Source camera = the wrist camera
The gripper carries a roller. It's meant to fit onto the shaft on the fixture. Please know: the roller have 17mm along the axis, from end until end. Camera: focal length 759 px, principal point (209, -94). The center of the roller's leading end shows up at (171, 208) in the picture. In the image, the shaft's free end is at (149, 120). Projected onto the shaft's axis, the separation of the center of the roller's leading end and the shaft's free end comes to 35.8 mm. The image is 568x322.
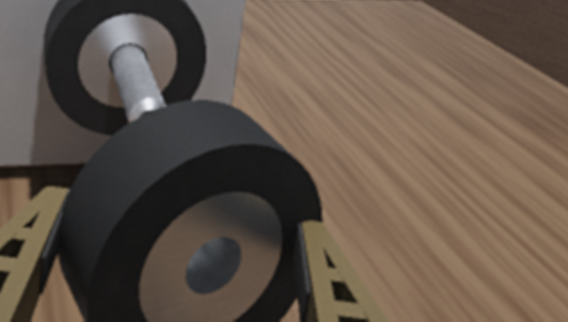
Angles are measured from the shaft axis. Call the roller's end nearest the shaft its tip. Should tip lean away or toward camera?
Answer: away
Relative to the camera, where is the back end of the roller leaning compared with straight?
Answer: Away from the camera
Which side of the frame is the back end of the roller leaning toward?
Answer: Right
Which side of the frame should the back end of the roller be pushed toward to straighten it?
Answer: Left
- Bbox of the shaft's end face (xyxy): [137, 109, 162, 132]
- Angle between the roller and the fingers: 30°
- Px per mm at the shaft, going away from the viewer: 3.8
